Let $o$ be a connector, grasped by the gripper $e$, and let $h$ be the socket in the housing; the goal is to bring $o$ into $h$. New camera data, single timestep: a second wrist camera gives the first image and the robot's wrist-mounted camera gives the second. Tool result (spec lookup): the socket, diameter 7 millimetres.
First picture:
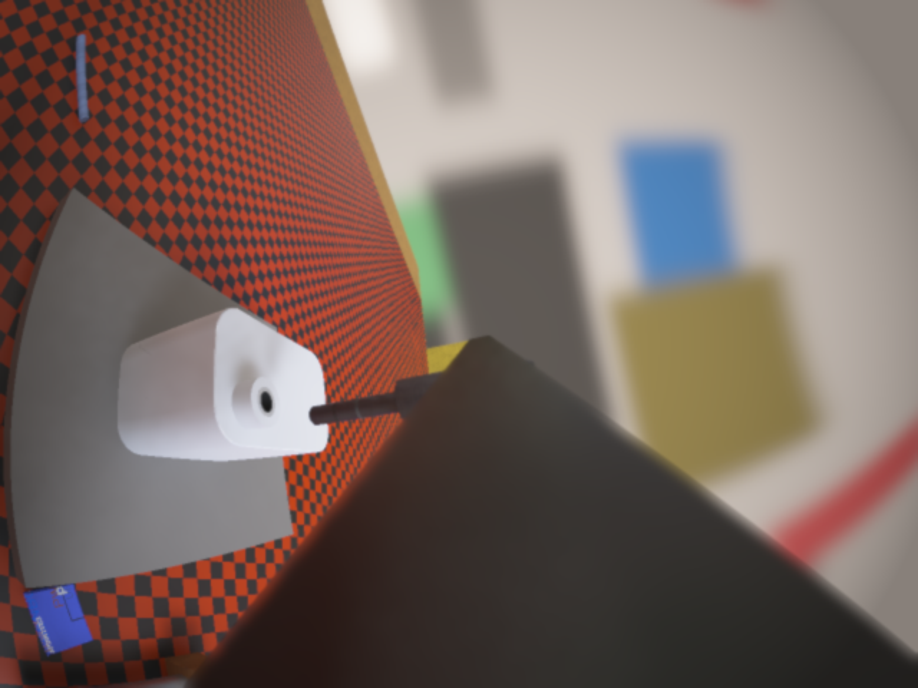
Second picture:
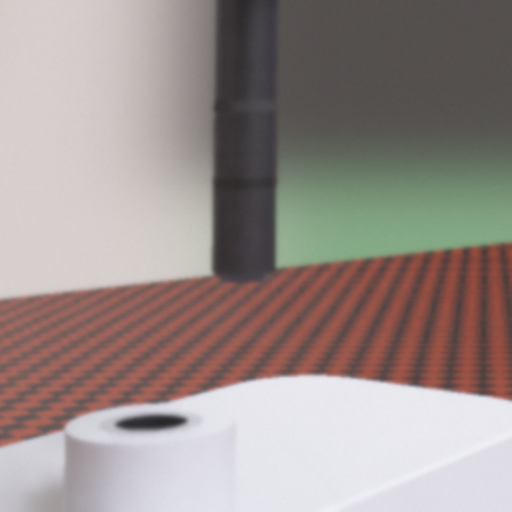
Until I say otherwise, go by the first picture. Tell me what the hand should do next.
Move the connector 6.8 mm toward the top of the picture and 5.3 mm to the near side. Then guide it straight in.
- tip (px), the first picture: (311, 416)
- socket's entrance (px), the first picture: (266, 402)
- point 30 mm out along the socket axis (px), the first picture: (350, 386)
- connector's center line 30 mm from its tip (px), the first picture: (401, 401)
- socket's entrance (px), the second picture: (151, 422)
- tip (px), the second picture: (243, 280)
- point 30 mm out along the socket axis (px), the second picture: (158, 105)
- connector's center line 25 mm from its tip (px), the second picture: (246, 25)
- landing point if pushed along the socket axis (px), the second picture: (241, 415)
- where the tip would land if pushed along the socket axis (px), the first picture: (279, 421)
